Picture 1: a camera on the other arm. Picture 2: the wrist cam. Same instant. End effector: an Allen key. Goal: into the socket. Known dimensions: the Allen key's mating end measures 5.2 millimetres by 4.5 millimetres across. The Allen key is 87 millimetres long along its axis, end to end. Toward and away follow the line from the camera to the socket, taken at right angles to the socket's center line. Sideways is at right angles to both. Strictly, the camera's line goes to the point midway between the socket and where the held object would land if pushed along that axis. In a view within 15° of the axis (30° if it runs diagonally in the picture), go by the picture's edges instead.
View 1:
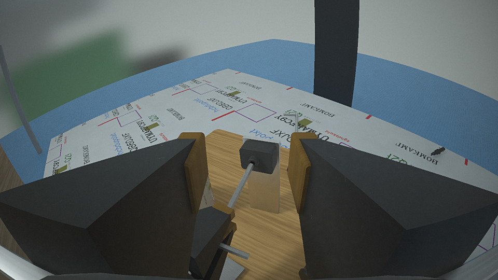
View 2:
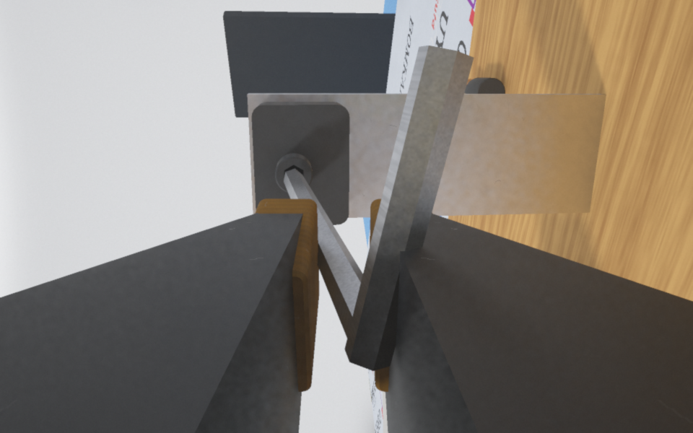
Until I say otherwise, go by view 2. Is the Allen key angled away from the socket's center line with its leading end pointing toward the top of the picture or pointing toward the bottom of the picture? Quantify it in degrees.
0°

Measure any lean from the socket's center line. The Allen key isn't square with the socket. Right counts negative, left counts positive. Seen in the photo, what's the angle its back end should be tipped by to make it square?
6°

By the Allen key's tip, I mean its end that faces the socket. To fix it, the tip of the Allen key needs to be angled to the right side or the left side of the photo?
It needs to be angled to the right side.

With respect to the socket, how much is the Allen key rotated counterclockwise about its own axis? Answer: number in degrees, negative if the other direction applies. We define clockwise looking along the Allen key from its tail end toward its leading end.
-13

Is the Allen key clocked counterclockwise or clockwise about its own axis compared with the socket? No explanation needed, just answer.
Clockwise
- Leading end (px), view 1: (251, 164)
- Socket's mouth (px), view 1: (252, 163)
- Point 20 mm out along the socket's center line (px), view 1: (244, 177)
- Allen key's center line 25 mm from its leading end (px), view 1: (241, 184)
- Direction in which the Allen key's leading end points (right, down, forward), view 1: [0.36, -0.62, 0.70]
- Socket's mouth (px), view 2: (293, 175)
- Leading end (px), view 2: (292, 177)
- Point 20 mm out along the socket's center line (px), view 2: (293, 192)
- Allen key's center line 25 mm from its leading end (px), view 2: (304, 200)
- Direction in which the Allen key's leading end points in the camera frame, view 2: [-0.20, -0.27, 0.94]
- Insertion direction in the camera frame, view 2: [-0.09, -0.27, 0.96]
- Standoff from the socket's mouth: 2.4 mm
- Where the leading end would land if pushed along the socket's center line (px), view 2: (293, 176)
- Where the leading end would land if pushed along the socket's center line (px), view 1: (252, 163)

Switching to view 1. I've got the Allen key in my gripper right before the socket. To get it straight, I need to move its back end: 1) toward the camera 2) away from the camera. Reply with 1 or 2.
1

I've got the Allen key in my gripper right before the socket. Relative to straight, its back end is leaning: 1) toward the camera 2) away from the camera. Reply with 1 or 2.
2
